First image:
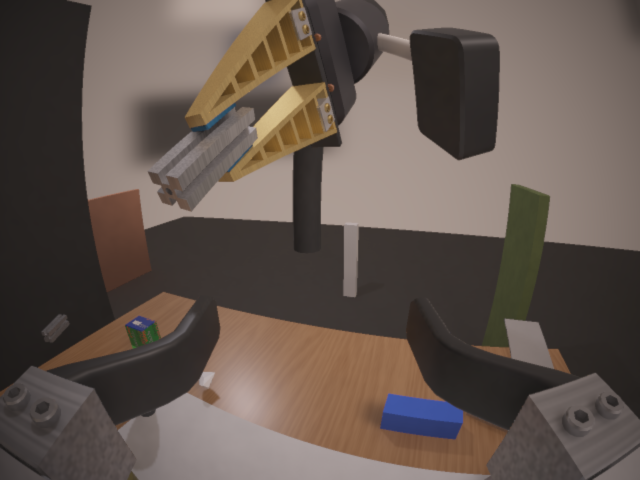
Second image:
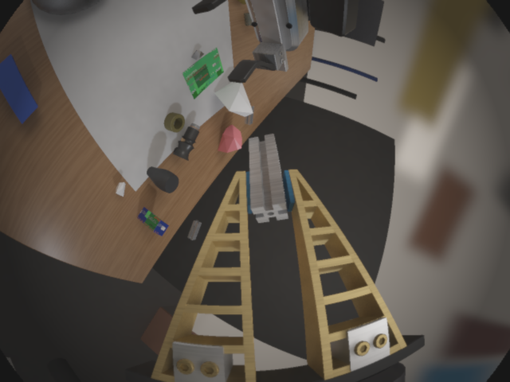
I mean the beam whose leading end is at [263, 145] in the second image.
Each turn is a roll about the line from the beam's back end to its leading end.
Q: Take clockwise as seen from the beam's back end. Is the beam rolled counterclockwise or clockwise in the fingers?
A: Counterclockwise
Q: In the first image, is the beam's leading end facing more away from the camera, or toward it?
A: Toward
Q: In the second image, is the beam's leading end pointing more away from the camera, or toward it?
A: Away
